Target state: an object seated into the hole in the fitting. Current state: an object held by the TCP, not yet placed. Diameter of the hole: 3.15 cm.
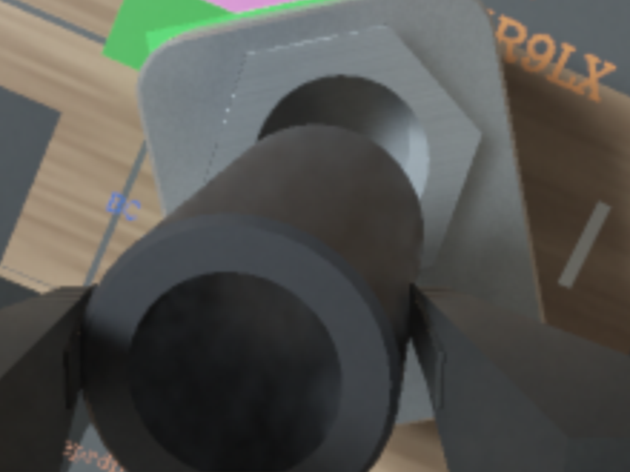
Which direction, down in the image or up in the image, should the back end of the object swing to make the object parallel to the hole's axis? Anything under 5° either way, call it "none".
none

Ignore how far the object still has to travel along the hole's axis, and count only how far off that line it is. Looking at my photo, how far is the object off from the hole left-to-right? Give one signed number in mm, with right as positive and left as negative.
-6.4 mm

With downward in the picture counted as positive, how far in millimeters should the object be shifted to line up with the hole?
-4.1 mm

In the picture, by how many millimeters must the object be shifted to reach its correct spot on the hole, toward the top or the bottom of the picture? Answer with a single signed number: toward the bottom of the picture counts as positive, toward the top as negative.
-4.1 mm

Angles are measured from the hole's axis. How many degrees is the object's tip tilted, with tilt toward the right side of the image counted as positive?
11°

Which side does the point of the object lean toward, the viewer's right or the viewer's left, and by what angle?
The viewer's right, 11°
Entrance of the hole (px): (341,162)
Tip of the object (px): (317,229)
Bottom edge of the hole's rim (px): (340,247)
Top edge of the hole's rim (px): (342,74)
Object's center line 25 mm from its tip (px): (290,275)
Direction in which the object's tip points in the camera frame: [0.19, -0.19, 0.96]
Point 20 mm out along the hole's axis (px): (351,181)

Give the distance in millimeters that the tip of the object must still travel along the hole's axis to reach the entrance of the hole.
Unclear from nearly end-on: probably 35 to 55 mm. A look from the side would settle it.
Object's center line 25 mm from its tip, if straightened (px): (328,272)
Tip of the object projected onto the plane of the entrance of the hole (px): (305,185)
